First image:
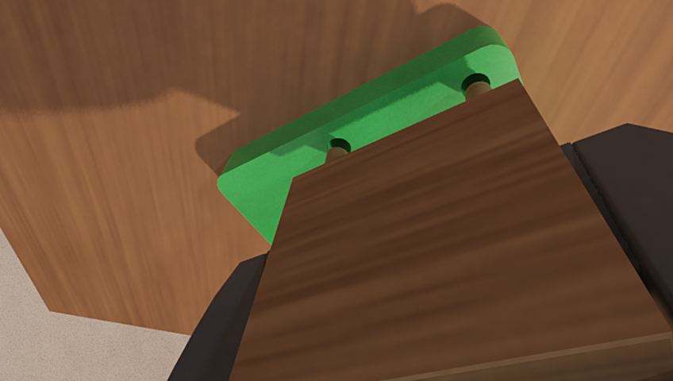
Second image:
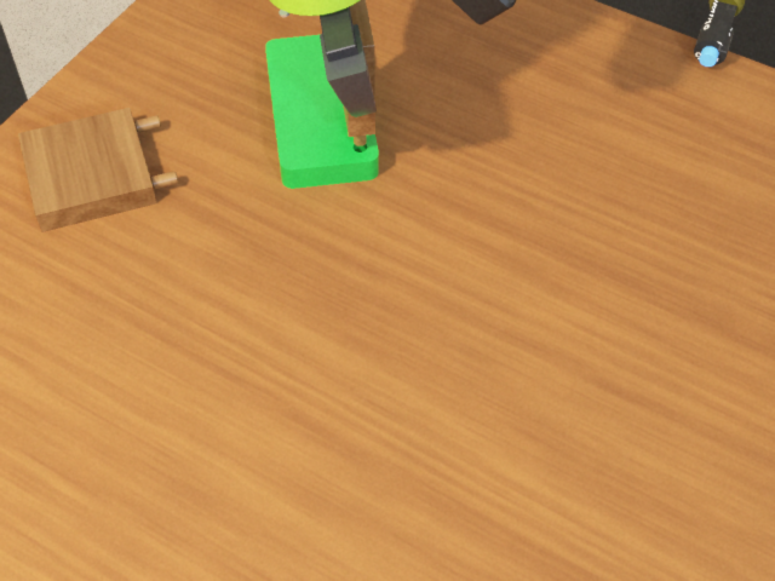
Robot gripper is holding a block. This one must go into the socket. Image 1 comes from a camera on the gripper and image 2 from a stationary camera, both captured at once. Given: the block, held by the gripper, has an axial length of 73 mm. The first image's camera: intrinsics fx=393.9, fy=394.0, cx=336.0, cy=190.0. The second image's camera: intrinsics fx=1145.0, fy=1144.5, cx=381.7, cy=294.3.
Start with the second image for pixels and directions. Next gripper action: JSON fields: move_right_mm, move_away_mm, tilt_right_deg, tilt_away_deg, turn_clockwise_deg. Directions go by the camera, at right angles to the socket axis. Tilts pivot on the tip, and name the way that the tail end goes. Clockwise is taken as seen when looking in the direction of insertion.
{"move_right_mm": 0.0, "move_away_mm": 0.0, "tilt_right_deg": 0, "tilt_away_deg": 0, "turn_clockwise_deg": 0}
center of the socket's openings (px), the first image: [402, 119]
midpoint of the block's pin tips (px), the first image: [402, 126]
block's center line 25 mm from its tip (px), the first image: [405, 182]
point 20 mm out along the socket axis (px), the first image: [404, 160]
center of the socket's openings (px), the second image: [354, 118]
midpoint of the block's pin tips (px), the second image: [354, 113]
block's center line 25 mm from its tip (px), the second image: [353, 78]
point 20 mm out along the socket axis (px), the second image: [354, 90]
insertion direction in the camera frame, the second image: [0.00, 0.58, 0.82]
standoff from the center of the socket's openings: 3.8 mm
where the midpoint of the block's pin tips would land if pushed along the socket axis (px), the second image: [354, 118]
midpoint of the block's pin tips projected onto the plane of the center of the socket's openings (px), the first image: [402, 119]
